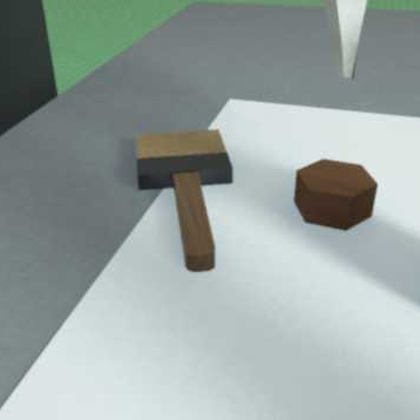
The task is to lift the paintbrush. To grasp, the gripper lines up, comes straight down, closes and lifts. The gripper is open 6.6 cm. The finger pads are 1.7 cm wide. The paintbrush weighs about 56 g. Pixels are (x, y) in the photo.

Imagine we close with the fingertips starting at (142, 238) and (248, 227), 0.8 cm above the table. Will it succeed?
Yes.
